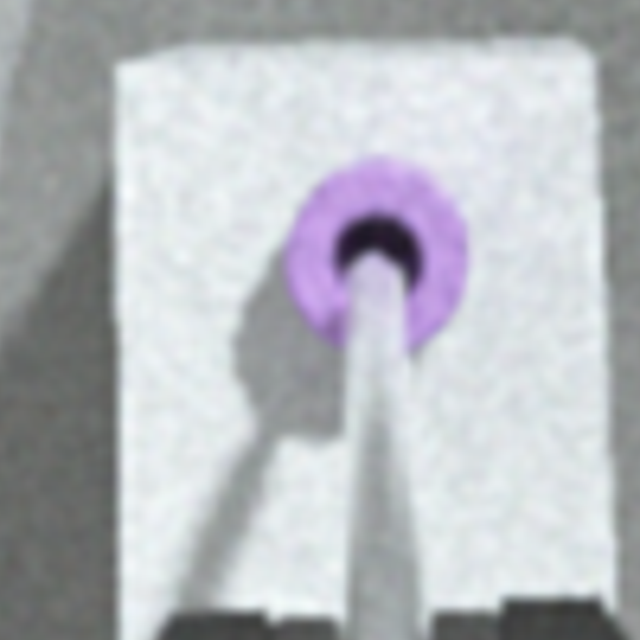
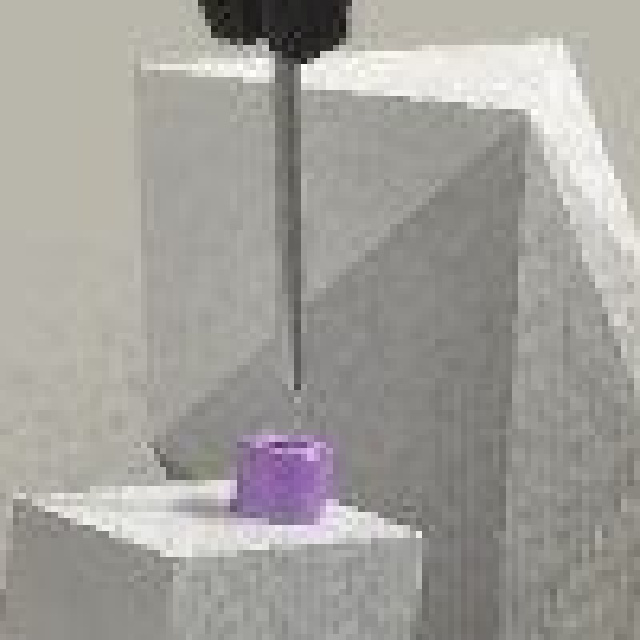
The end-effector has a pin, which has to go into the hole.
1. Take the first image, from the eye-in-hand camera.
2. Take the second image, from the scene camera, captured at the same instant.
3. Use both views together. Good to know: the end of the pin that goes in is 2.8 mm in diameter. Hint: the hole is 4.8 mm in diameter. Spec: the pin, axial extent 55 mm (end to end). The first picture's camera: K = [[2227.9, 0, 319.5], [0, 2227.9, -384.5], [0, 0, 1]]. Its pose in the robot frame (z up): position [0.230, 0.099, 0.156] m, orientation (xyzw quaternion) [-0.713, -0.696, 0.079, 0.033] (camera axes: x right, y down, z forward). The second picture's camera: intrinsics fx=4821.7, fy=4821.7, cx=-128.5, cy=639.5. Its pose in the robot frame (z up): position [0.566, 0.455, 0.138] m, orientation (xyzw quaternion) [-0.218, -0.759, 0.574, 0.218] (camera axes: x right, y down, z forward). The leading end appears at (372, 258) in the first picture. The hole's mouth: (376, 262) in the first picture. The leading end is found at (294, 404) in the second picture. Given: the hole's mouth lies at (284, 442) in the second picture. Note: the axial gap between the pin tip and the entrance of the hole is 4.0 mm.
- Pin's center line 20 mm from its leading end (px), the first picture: (378, 423)
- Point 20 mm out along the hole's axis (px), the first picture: (356, 324)
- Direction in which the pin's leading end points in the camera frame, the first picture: [0.01, -0.05, 1.00]
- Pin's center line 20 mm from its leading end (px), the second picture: (289, 217)
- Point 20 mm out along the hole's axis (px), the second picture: (304, 249)
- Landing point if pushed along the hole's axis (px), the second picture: (290, 442)
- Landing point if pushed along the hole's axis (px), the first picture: (376, 248)

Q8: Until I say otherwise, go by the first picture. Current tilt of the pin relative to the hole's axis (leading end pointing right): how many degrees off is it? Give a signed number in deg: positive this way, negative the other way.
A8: -3.1

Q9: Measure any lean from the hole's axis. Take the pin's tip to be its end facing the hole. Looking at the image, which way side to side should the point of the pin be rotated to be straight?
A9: Right

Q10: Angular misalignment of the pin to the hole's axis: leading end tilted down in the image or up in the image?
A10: Up

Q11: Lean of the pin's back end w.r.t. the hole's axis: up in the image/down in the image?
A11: Down

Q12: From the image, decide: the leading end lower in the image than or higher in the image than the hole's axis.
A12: Higher

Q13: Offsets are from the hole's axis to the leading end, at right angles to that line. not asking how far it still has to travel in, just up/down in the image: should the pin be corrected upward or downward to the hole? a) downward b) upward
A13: a
